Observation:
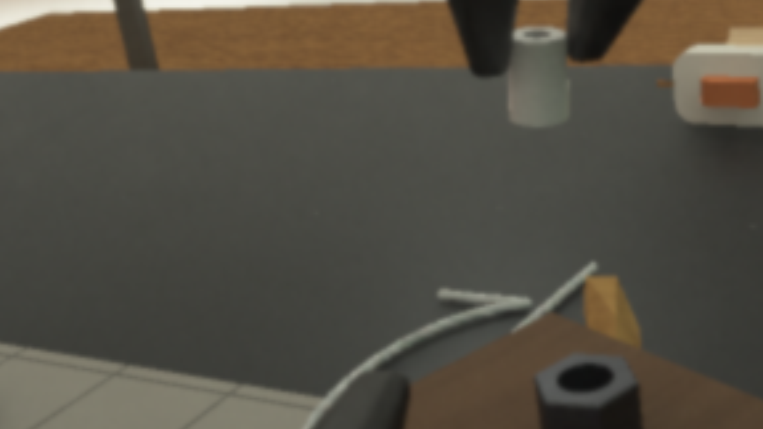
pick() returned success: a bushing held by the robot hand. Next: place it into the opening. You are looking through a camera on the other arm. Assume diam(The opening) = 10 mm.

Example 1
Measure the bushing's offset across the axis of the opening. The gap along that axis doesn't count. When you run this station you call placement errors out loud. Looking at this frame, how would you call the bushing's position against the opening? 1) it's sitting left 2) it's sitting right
1
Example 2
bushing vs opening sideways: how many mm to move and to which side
2.9 mm, right
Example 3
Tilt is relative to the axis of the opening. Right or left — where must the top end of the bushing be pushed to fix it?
It must be pushed to the left.
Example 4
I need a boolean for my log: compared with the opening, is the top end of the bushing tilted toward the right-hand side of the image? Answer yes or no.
yes
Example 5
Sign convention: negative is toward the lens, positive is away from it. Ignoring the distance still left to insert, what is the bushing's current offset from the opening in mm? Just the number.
10.9
